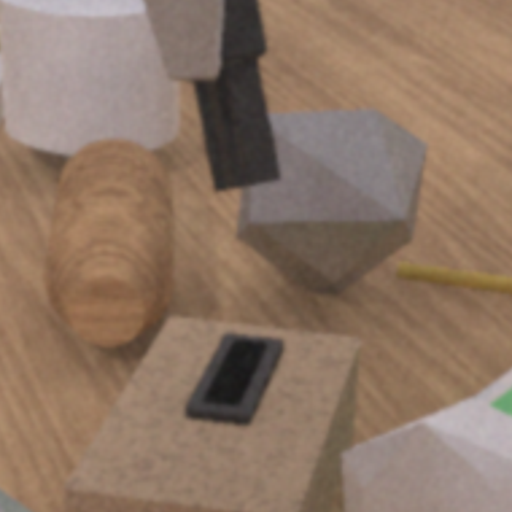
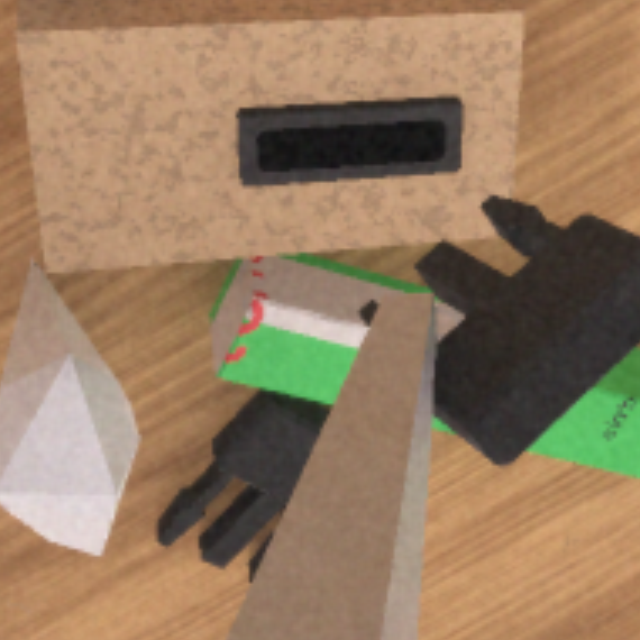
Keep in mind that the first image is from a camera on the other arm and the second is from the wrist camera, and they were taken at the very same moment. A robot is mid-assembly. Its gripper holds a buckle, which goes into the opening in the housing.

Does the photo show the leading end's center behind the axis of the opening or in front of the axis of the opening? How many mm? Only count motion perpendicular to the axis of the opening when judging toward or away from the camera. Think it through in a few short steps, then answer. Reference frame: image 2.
Image 2: leading end at (437, 267), opening at (353, 145)
Image 1: leading end at (246, 186), opening at (236, 371)
Let g be the gap along the axis, d the offset away from image 2's camera, and s the offset to the right in image 2
s ≈ 6.8 mm
In image 2 it looks 19.1 mm out along the axis: 0.52 g + 0.86 d - 0.02 s = 19.1
In image 1 it looks 34.3 mm out along the axis: 0.89 g + 0.02 d + 0.45 s = 34.3
Solving: g = 35.1 mm, d = 1.2 mm
So: behind, 1.2 mm
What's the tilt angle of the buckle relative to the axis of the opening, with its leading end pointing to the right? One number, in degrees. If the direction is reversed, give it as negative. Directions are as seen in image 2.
-19
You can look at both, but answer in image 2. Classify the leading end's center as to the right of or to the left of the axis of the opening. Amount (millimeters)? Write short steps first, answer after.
Leading end at (437, 267), opening at (353, 145)
Gap along the axis ≈ 34.9 mm
Pushed straight in, it lands at (397, 141)
Its miss has a component of 44.1 px to the right
Scale that way ≈ 6.46 px/mm
Offset = 44.1 / 6.46 = 6.8 mm
So: right, 6.8 mm
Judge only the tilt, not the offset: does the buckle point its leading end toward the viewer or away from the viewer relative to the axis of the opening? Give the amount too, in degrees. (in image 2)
away, 13 degrees
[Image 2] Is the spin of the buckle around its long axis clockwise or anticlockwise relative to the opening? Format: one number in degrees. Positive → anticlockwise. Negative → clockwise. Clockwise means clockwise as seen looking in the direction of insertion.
31
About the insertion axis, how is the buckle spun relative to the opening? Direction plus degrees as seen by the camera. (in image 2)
CCW 31°
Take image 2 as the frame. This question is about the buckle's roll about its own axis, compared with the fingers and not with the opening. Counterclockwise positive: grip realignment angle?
-32°
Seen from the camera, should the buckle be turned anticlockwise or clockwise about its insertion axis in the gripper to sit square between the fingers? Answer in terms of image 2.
Clockwise
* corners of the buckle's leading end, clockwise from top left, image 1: (214, 193), (243, 186), (281, 179), (250, 186)
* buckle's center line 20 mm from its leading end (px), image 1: (225, 76)
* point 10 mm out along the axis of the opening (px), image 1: (237, 324)
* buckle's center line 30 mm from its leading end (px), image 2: (546, 333)
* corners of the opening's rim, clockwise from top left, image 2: (256, 130), (446, 119), (445, 160), (257, 173)
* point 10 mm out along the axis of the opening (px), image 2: (361, 179)
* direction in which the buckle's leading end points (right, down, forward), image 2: [-0.51, -0.21, 0.83]
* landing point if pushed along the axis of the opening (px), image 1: (242, 355)
